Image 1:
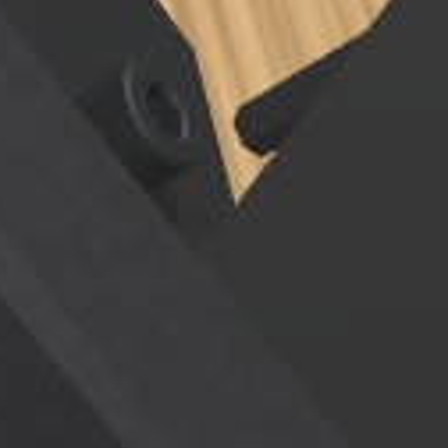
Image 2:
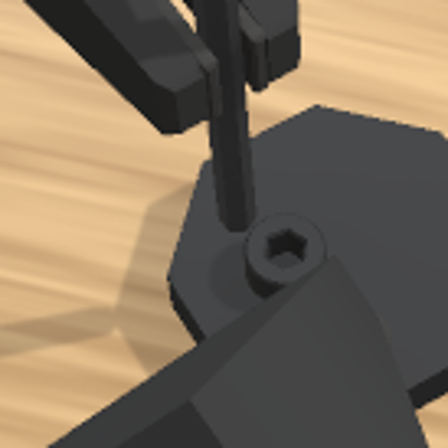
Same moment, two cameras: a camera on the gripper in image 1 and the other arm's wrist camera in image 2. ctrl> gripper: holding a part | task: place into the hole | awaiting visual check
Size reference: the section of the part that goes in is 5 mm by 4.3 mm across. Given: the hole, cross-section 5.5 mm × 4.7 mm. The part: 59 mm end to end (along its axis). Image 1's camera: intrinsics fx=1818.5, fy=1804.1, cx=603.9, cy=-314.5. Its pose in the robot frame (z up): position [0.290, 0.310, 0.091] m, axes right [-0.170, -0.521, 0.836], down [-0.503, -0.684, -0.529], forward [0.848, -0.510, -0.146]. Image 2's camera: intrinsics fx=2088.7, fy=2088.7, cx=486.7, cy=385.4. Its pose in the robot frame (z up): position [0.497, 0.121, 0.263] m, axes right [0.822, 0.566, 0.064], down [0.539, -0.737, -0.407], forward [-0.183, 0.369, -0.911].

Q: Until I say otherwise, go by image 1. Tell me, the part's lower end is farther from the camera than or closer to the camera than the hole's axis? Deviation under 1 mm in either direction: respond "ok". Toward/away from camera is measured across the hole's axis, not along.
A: Closer
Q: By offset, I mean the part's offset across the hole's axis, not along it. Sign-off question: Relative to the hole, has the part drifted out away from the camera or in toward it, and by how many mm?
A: In toward the camera, 2.7 mm
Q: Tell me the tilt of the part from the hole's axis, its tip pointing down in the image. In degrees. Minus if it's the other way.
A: -0.3
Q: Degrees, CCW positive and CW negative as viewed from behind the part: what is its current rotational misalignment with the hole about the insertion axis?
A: -19.3°
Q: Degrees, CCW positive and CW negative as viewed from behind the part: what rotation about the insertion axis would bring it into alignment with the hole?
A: 19.3°
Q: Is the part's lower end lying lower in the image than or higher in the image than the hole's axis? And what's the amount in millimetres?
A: 5.4 mm lower
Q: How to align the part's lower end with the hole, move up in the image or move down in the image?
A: Up
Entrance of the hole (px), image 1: [167, 110]
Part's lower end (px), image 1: [247, 134]
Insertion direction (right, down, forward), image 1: [-0.84, 0.53, 0.15]
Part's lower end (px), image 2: [237, 218]
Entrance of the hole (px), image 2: [285, 248]
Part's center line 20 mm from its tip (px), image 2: [229, 140]
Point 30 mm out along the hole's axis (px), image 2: [278, 132]
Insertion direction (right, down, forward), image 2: [-0.06, 0.41, 0.91]
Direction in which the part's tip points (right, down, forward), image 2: [-0.06, 0.40, 0.91]
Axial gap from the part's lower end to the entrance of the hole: 6.6 mm
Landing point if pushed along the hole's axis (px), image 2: [240, 242]
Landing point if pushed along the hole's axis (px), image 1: [186, 171]
